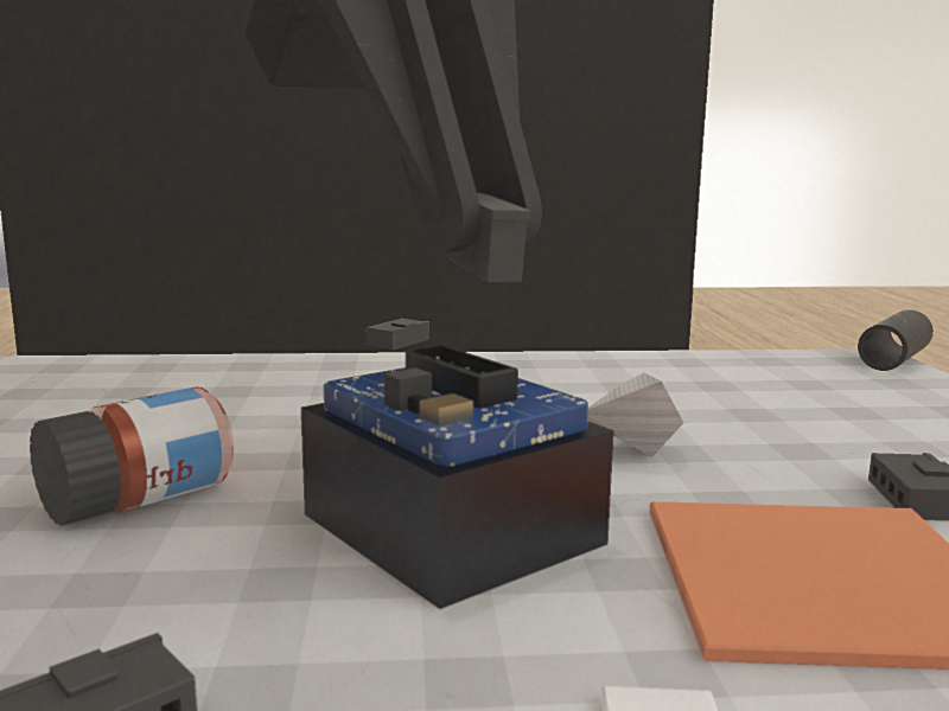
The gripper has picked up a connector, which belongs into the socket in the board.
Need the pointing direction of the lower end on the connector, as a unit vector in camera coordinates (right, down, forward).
[-0.07, 0.95, 0.30]
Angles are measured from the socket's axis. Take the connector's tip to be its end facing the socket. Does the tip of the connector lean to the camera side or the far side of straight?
It leans to the far side, by 4°.
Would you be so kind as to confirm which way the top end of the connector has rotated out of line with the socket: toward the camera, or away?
Toward
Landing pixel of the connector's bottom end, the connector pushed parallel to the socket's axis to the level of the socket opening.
[482, 353]
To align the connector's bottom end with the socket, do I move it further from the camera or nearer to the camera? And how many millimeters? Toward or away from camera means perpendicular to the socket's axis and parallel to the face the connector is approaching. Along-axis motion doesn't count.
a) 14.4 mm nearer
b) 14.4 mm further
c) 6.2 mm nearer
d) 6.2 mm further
c
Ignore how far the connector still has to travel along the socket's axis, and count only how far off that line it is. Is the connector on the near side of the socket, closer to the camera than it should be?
No
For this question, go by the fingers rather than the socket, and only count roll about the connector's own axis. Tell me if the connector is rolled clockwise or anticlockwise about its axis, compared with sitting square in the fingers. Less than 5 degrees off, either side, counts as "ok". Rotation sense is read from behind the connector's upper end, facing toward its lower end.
clockwise
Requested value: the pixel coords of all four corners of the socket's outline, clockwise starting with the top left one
[411, 350], [441, 345], [511, 367], [480, 373]
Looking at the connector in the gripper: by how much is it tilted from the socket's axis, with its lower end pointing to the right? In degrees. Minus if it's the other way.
-3
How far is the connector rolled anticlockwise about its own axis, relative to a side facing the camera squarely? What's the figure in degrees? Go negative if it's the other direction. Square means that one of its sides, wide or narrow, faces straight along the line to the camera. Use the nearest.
22
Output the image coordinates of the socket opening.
[459, 359]
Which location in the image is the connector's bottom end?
[483, 270]
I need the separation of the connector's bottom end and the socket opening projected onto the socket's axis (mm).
20.7 mm
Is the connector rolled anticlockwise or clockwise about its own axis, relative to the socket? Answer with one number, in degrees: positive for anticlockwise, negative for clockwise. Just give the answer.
-17
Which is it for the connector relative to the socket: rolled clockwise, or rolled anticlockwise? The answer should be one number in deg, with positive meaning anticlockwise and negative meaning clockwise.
-17
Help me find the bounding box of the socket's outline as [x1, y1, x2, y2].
[411, 345, 511, 373]
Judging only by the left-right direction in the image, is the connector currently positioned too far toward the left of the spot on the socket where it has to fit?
No
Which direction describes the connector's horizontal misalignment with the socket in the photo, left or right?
Right
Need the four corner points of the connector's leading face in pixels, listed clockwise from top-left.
[448, 259], [479, 258], [521, 282], [487, 283]
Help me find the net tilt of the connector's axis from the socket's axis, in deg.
5 degrees
